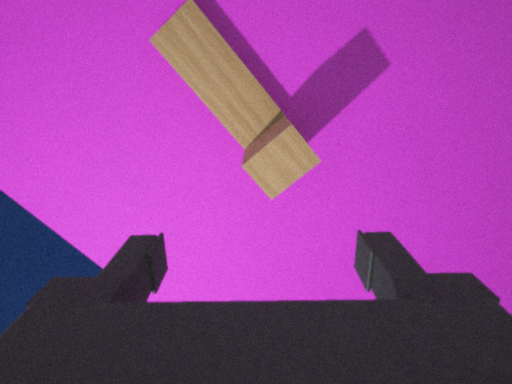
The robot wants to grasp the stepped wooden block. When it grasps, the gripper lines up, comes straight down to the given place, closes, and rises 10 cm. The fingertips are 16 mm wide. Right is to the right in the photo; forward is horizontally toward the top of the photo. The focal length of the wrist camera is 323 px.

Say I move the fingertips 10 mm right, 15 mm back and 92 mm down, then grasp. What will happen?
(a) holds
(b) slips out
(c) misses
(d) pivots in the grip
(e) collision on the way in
c

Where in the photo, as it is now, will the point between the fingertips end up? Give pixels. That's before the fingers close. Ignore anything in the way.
(273, 202)
